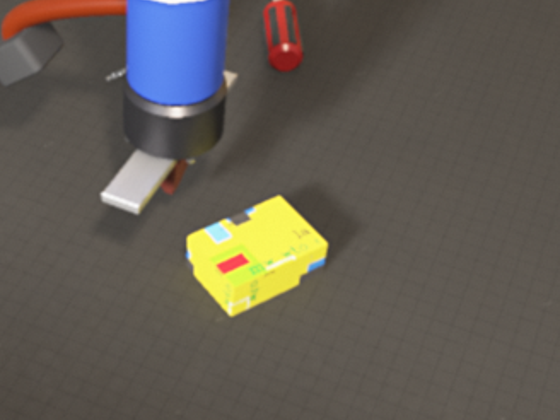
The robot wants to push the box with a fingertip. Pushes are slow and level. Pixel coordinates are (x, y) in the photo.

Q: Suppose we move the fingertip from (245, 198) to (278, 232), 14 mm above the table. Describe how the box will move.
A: It slides, and turns clockwise by about 25° (seen from above).
